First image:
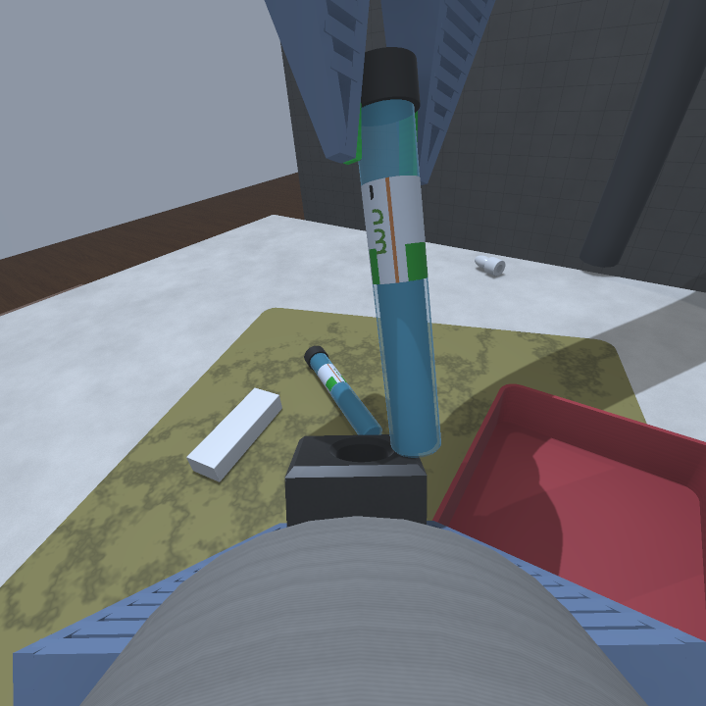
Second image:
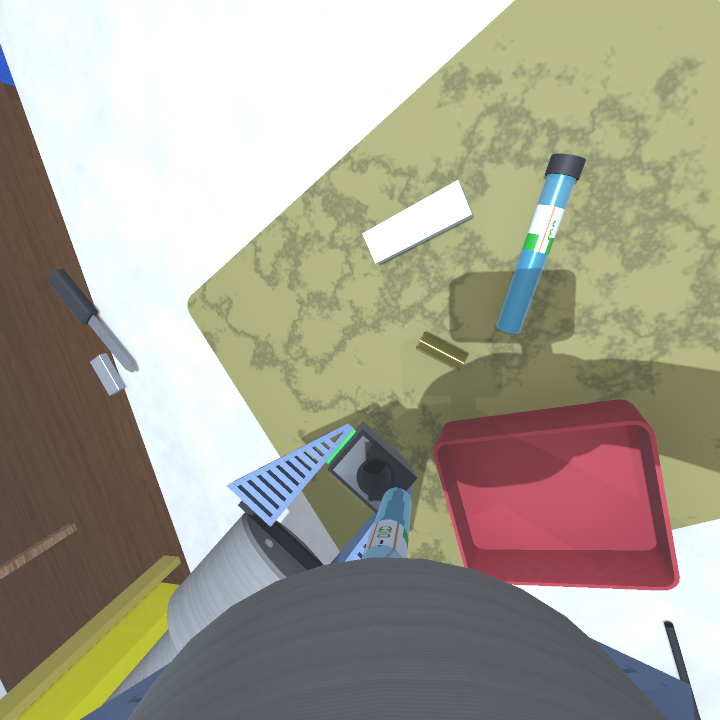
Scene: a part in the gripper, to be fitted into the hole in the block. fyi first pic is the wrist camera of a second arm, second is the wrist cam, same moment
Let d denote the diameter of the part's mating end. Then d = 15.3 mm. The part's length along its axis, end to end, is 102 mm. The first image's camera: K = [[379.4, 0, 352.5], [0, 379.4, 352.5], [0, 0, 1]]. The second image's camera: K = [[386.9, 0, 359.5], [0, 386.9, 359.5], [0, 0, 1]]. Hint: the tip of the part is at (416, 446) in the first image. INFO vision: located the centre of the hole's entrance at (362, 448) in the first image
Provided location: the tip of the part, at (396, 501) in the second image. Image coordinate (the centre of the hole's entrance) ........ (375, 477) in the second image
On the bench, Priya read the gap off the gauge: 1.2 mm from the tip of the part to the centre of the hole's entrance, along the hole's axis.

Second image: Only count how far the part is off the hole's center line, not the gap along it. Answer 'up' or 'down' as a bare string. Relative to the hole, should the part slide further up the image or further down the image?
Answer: up
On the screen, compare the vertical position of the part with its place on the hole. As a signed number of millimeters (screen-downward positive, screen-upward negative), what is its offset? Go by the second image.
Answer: +12.4 mm
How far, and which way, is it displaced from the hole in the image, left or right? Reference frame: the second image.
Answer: 11.2 mm right
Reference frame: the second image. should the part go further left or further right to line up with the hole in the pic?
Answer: further left
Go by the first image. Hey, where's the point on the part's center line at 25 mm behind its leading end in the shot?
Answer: (408, 368)
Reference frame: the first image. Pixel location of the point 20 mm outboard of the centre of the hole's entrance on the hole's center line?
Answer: (361, 385)
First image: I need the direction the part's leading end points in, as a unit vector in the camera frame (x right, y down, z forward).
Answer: [0.13, 0.96, 0.23]
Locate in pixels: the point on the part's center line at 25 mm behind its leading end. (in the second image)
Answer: (393, 517)
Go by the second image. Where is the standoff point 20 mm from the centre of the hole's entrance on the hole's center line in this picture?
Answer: (376, 486)
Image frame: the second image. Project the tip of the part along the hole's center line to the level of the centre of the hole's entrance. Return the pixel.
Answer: (396, 501)
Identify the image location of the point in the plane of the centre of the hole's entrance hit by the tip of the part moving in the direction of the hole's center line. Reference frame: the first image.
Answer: (416, 449)
